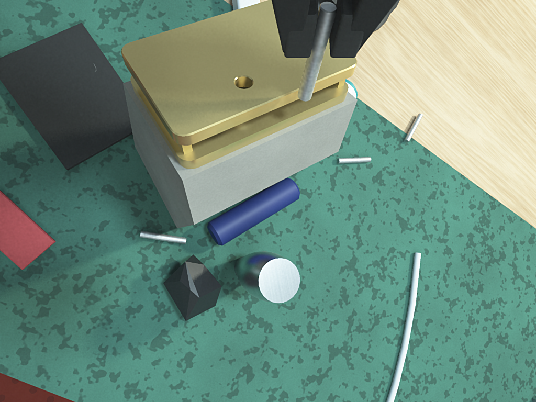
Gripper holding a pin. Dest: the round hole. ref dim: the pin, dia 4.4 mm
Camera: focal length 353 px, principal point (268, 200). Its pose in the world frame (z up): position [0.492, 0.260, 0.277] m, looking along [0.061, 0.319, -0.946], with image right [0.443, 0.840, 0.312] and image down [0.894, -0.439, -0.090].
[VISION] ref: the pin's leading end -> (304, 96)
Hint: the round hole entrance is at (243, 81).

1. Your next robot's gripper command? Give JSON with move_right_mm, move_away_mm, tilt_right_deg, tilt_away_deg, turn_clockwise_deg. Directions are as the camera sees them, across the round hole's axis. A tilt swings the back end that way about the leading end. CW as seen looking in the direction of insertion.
{"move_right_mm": -19.5, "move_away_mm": 5.6, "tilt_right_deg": -3, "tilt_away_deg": 1, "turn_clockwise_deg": 0}
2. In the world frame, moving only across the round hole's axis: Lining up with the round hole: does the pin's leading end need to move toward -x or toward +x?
-x
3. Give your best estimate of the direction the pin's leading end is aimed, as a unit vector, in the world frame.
[0.44, -0.04, -0.90]
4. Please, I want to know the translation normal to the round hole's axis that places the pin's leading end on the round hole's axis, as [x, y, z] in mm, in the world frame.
[-14.2, -12.2, -7.7]
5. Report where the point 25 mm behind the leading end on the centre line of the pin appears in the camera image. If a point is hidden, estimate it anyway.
(324, 22)
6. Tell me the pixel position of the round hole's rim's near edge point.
(242, 88)
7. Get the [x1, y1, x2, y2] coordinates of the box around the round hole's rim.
[234, 75, 252, 88]
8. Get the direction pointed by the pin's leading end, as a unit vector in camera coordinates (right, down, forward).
[-0.12, 0.49, 0.86]
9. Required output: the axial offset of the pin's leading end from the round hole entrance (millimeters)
1.5 mm
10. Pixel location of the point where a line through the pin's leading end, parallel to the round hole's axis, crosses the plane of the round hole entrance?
(303, 100)
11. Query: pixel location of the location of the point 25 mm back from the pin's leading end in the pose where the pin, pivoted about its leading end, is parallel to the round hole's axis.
(319, 20)
